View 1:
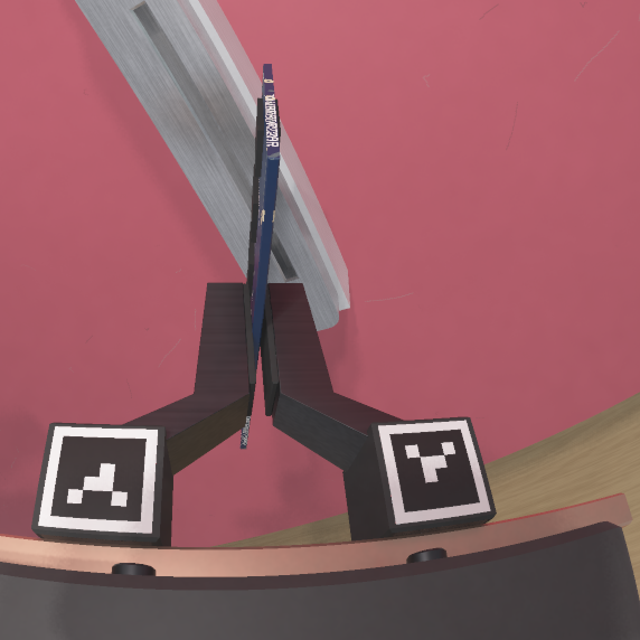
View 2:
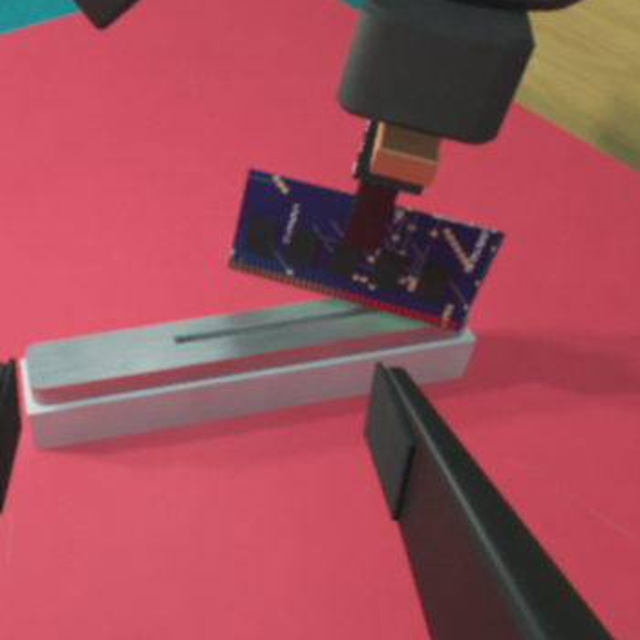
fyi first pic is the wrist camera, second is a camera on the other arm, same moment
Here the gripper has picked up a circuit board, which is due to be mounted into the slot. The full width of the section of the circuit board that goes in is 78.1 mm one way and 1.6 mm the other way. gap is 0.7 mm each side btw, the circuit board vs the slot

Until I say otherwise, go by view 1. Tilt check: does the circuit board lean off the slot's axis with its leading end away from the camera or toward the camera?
toward
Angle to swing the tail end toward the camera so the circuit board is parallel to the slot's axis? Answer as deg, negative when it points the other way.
+4
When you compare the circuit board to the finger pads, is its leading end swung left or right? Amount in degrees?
right, 5°
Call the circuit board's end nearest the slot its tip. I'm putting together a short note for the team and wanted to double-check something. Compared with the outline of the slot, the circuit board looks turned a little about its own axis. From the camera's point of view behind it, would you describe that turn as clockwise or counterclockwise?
Clockwise
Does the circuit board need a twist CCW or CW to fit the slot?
It needs a 29° twist CCW.
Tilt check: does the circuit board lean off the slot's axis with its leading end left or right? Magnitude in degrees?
left, 7°
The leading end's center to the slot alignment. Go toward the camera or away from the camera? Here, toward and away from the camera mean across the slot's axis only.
toward
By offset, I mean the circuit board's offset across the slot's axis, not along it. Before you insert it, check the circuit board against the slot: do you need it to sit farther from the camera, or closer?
Closer
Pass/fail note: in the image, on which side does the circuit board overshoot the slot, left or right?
Right
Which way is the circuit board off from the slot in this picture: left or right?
right
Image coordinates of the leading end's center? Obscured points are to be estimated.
(257, 221)
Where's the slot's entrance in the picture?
(224, 153)
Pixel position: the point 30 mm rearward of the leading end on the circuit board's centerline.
(255, 314)
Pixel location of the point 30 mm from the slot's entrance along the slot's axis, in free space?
(199, 216)
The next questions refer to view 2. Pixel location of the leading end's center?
(340, 298)
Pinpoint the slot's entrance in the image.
(291, 321)
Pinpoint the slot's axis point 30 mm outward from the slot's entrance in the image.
(301, 254)
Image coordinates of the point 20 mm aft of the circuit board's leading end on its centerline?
(356, 251)
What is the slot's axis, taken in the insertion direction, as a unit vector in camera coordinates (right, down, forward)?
[0.02, 0.70, 0.71]
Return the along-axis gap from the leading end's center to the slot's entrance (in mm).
6.3 mm
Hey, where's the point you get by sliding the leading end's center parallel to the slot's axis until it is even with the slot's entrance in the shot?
(337, 311)
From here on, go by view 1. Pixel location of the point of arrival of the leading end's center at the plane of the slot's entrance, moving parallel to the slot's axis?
(259, 208)
